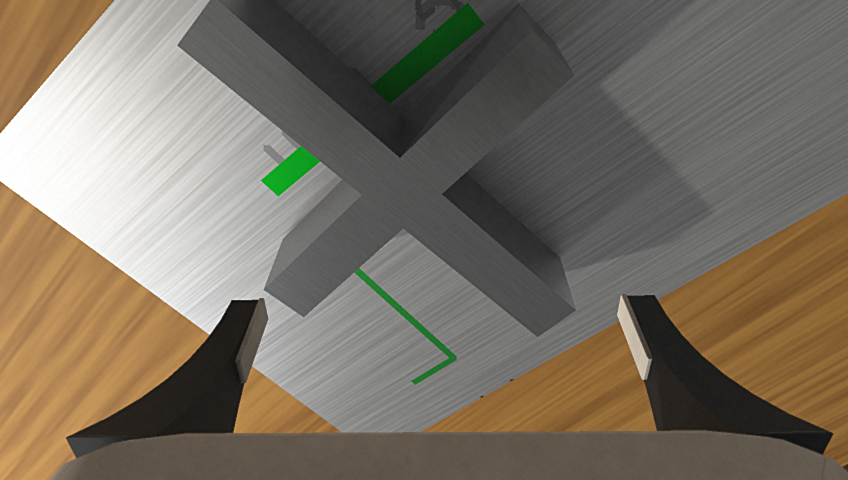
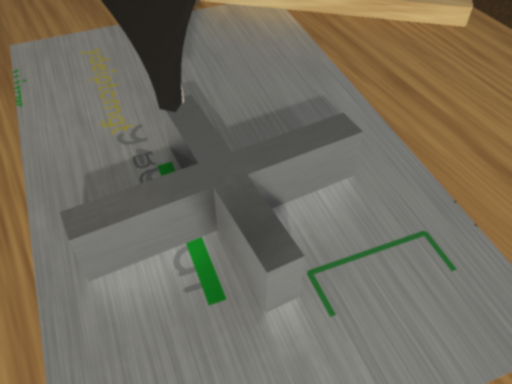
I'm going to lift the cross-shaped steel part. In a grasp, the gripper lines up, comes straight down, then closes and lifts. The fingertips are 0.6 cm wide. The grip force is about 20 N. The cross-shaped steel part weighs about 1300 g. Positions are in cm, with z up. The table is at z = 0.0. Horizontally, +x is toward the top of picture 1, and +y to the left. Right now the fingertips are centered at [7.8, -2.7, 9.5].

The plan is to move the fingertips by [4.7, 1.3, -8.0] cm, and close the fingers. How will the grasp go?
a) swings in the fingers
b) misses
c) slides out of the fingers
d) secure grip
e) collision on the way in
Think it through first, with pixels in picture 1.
Open fingertips: [263, 17] and [535, 10]
Their height above the table: 1.5 cm
Way in: a finger hits the cross-shaped steel part at [245, 23].
Answer: e

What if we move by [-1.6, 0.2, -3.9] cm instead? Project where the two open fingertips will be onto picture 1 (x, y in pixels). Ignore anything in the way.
[298, 266] and [570, 263]

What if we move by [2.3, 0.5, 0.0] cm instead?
[230, 223] and [616, 217]

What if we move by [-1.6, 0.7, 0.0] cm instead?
[246, 357] and [577, 354]

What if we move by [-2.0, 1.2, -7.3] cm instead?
[288, 220] and [522, 217]

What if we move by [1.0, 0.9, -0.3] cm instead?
[223, 264] and [581, 259]

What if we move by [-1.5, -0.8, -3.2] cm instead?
[325, 278] and [609, 275]
